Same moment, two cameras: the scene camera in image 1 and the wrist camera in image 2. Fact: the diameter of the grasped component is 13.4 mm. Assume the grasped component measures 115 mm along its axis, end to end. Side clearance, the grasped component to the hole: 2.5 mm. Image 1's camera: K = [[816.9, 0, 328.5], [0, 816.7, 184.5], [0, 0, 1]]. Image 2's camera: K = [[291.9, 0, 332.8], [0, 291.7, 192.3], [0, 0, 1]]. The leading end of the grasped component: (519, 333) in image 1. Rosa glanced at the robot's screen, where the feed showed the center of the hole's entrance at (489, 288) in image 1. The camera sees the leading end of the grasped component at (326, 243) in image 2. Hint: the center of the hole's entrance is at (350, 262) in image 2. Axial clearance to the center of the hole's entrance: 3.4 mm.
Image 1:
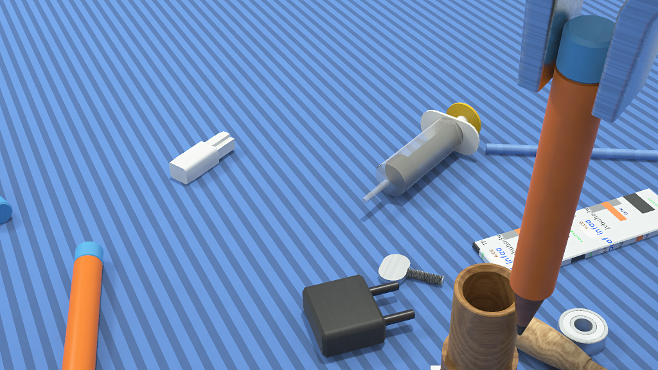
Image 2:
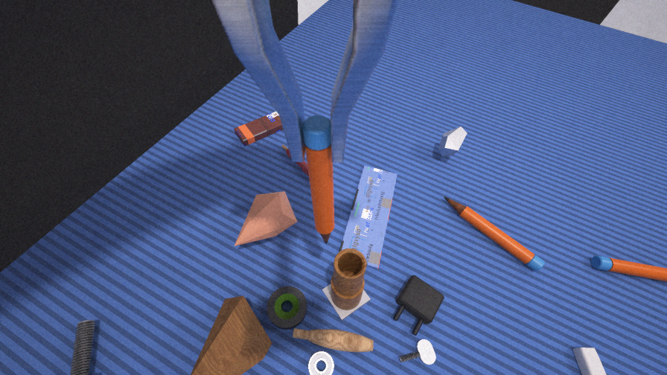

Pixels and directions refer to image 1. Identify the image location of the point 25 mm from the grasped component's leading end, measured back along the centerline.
(531, 283)
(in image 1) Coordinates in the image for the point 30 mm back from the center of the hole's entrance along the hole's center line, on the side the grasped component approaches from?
(498, 227)
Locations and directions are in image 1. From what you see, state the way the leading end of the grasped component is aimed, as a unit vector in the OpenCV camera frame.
[0.01, 0.73, 0.68]
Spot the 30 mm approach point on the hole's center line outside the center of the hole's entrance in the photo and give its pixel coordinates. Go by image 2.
(352, 243)
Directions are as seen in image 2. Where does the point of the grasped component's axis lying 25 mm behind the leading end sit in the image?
(324, 225)
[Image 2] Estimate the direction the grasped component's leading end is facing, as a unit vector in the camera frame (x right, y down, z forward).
[0.02, 0.61, 0.79]
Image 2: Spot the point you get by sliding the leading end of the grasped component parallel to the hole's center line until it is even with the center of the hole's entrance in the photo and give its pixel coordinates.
(326, 245)
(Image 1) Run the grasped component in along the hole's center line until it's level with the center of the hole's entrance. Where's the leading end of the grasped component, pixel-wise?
(518, 340)
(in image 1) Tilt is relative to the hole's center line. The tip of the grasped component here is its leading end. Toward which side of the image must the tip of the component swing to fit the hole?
Right
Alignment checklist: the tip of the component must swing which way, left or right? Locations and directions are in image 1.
right
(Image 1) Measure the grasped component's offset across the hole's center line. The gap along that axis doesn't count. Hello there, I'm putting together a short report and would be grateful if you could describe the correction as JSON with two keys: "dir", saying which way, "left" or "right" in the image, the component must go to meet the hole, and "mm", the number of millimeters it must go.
{"dir": "left", "mm": 12.1}
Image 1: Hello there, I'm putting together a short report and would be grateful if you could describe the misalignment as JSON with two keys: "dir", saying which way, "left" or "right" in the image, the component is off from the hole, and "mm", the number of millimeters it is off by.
{"dir": "right", "mm": 12.1}
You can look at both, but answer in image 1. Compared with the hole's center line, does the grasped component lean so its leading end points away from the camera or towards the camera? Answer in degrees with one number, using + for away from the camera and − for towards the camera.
+0.3
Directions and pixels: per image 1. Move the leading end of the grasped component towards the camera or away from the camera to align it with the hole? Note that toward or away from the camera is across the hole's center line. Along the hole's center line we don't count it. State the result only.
Away
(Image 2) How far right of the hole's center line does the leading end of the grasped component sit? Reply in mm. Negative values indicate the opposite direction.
-18.8
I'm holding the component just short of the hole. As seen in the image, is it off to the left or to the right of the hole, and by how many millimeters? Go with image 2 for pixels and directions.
To the left, 18.8 mm
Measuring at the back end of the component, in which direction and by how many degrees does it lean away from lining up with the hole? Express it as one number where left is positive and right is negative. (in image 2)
+1.6°
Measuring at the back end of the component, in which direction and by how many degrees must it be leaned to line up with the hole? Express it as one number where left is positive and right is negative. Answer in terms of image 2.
-1.6°
